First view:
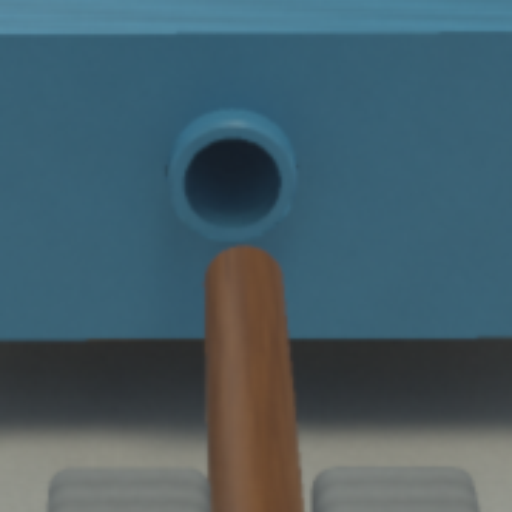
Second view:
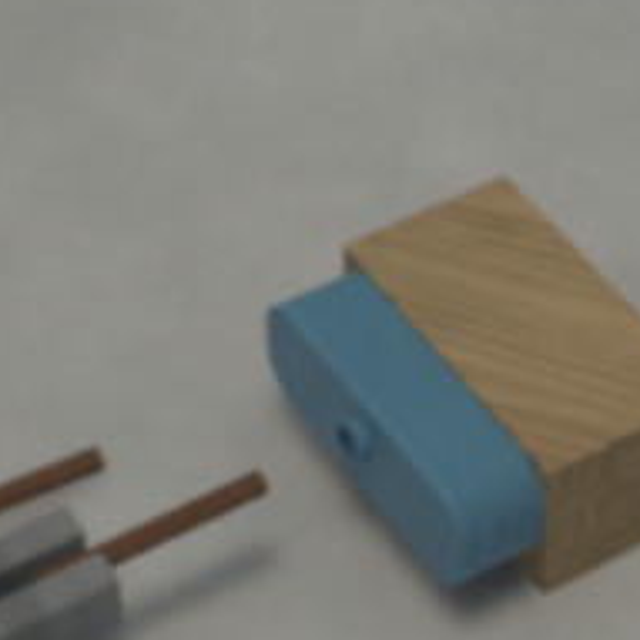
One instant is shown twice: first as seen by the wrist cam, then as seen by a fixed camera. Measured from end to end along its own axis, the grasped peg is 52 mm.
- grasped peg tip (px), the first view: x=243, y=282
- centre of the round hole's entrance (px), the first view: x=232, y=183
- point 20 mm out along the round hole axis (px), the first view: x=237, y=286
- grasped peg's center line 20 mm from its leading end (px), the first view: x=250, y=409
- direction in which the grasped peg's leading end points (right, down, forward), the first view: [0.01, -0.50, 0.87]
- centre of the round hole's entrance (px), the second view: x=347, y=442
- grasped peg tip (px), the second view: x=261, y=482
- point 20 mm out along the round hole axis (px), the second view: x=266, y=481
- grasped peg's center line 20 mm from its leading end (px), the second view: x=177, y=522
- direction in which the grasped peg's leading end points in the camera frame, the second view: [0.78, -0.32, 0.54]
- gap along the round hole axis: 21 mm
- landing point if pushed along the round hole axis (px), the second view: x=348, y=440
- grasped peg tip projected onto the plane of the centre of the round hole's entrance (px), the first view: x=237, y=172
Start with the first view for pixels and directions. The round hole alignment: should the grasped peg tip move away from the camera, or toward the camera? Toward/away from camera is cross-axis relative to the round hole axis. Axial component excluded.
away
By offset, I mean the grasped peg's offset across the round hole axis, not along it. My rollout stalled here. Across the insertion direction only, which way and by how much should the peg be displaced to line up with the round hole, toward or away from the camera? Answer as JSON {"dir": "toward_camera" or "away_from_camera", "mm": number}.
{"dir": "away_from_camera", "mm": 1}
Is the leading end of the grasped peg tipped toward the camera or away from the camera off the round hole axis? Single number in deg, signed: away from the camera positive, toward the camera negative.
0
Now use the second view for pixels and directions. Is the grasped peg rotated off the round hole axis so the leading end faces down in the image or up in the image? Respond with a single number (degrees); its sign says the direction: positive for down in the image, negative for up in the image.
0
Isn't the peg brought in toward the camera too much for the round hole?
Yes
